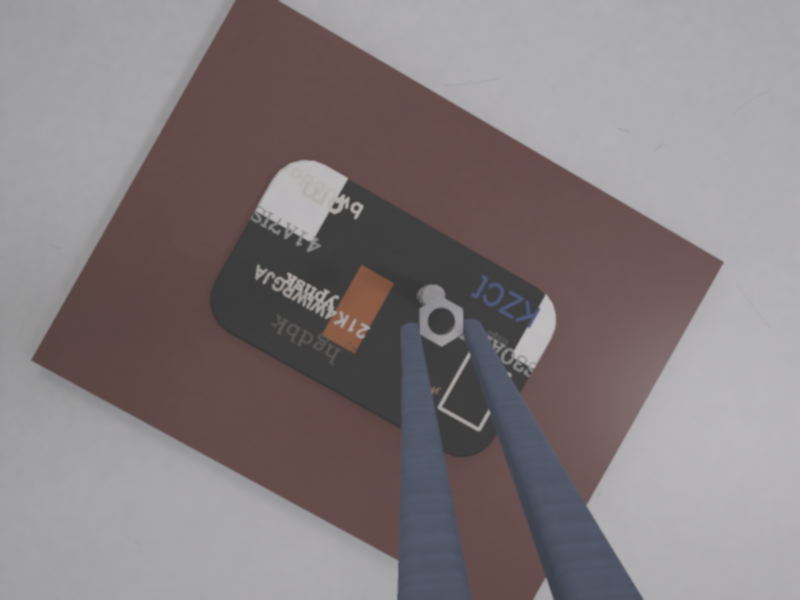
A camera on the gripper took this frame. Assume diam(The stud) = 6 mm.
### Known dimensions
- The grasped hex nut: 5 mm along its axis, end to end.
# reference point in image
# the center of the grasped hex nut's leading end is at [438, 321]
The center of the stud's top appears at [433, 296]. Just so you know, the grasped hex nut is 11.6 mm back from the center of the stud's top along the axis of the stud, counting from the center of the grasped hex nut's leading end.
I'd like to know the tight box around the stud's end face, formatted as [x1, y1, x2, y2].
[422, 284, 444, 307]
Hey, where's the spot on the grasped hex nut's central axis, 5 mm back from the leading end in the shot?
[441, 321]
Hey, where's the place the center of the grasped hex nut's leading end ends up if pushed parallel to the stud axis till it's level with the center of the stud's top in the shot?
[433, 319]
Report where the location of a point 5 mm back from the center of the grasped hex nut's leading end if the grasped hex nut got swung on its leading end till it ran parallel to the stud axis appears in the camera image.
[440, 322]
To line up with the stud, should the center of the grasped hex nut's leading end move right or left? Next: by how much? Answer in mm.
0.1 mm left
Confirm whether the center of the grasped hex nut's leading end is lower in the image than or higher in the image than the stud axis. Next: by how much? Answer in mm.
5.8 mm lower
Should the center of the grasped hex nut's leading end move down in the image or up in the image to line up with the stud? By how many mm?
5.8 mm up
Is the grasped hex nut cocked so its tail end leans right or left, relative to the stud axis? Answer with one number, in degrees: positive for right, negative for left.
1.6
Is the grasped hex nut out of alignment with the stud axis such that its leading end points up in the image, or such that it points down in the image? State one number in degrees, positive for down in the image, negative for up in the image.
3.0
